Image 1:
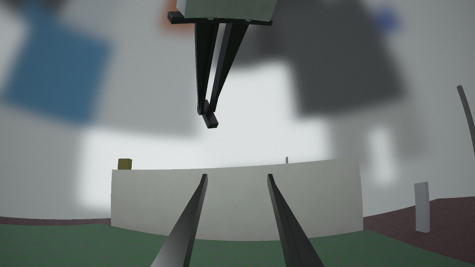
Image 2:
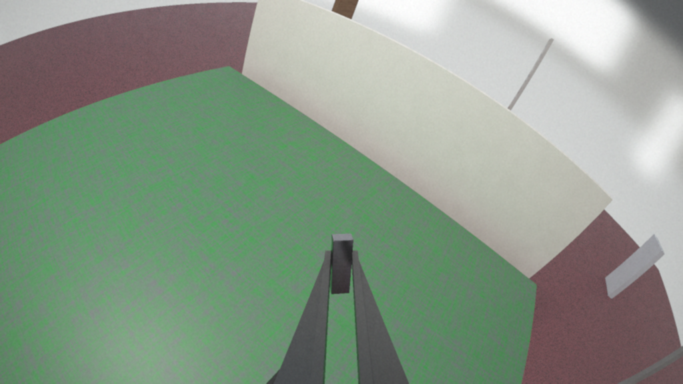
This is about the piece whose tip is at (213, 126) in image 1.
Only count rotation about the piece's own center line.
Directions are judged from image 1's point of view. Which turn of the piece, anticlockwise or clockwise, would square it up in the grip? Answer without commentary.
anticlockwise
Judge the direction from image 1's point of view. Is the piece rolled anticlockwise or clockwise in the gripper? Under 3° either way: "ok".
clockwise
